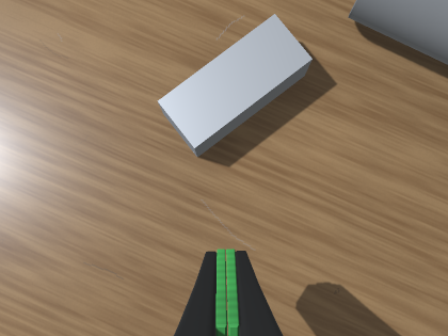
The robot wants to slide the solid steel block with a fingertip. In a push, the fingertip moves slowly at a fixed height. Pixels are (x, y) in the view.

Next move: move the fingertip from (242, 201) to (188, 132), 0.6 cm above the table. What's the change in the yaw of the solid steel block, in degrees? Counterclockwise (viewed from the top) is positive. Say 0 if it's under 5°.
-21

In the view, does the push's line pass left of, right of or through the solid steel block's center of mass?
Left of it

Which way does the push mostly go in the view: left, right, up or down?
up
